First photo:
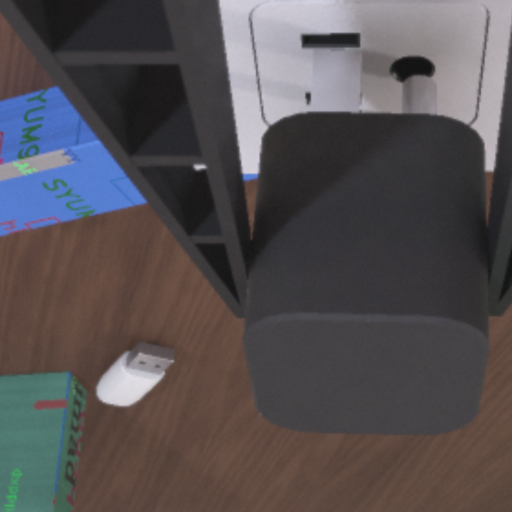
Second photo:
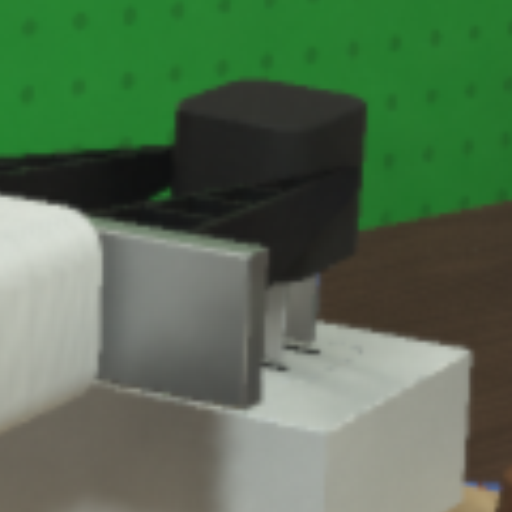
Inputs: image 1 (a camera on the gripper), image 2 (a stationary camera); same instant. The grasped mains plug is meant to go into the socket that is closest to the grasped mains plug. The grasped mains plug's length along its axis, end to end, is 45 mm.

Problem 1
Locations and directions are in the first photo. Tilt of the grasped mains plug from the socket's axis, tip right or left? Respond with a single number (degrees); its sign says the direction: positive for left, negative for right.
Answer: -2
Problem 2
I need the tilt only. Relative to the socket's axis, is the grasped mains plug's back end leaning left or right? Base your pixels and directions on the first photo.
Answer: Left
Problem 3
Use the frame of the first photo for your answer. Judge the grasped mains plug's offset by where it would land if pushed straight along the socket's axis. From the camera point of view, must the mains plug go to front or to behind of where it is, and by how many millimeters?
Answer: To front, 0.9 mm
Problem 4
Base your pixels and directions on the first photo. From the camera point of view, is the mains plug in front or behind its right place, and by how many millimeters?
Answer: Behind, 0.9 mm
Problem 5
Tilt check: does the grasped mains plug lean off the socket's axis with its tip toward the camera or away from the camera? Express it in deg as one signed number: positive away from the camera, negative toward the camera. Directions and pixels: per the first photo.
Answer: 1
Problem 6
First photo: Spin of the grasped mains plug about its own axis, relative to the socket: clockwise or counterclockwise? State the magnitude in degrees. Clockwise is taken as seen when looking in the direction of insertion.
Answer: 0°
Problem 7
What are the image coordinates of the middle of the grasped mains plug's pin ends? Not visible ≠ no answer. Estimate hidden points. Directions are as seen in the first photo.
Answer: [376, 82]
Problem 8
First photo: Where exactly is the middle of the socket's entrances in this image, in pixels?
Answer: [369, 70]
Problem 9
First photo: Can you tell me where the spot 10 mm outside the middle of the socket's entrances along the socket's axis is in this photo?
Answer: [370, 130]
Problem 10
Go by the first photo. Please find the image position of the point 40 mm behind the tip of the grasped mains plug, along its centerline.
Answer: [367, 343]
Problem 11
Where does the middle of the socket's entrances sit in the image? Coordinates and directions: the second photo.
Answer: [258, 352]
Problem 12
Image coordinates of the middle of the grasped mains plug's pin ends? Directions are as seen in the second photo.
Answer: [256, 342]
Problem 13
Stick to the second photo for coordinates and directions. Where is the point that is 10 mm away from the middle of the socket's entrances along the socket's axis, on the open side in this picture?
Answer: [261, 299]
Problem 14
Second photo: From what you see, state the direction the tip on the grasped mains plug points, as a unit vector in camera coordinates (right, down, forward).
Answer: [-0.05, 0.97, 0.25]
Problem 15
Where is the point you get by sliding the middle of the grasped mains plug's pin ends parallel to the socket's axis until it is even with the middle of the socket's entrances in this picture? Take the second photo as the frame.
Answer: [256, 350]
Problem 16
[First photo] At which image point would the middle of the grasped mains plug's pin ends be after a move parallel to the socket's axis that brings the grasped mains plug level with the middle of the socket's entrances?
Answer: [376, 74]
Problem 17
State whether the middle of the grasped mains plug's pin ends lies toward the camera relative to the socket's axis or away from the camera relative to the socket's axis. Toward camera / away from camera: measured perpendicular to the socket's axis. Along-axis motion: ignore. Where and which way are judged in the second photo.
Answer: Away
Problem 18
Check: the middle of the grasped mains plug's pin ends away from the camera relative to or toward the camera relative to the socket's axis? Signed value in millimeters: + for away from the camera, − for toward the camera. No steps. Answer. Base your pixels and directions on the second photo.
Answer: 1.2
